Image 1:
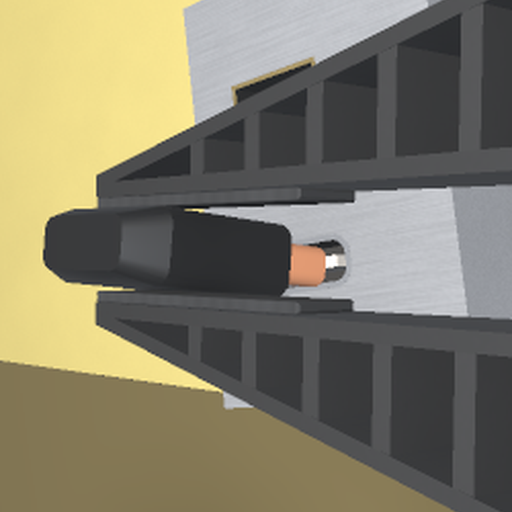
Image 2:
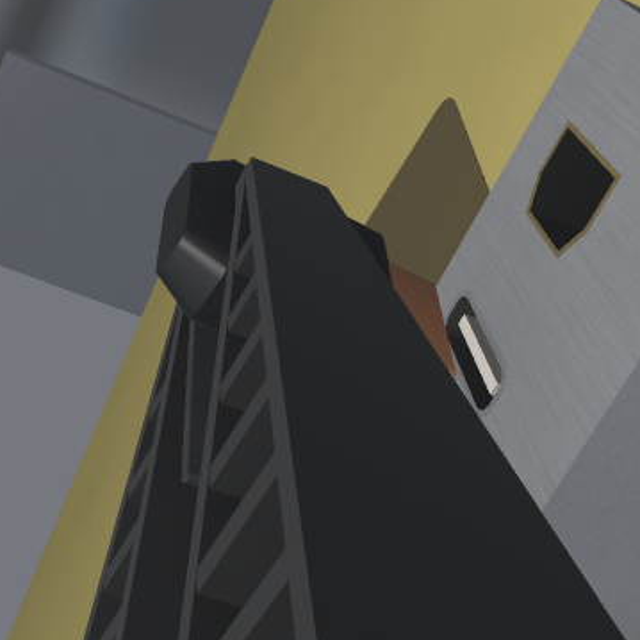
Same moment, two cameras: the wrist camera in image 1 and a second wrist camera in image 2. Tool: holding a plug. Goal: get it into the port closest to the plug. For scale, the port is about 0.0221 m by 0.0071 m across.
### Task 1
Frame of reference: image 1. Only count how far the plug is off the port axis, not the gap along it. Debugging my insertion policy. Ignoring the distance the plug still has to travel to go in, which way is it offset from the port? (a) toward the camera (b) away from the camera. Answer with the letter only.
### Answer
a
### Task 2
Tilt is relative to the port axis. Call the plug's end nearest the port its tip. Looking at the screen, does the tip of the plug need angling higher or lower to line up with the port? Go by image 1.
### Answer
Higher
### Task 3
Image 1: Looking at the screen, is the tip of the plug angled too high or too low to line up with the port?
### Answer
Too low
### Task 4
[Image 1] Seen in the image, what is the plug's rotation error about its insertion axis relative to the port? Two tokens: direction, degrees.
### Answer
clockwise 9
